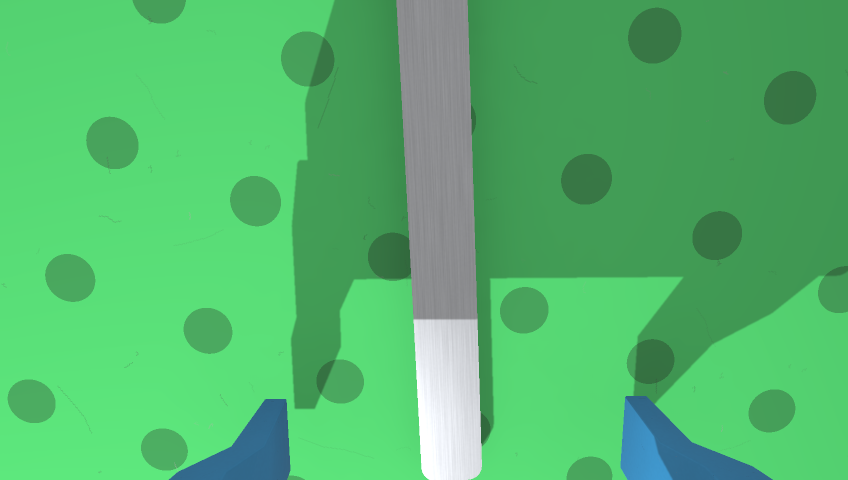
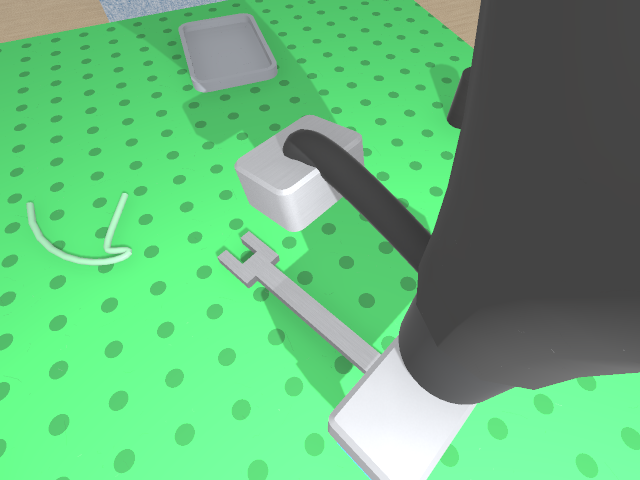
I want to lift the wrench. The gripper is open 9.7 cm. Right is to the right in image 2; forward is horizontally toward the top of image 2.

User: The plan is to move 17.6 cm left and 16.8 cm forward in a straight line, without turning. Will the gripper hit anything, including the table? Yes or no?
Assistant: No
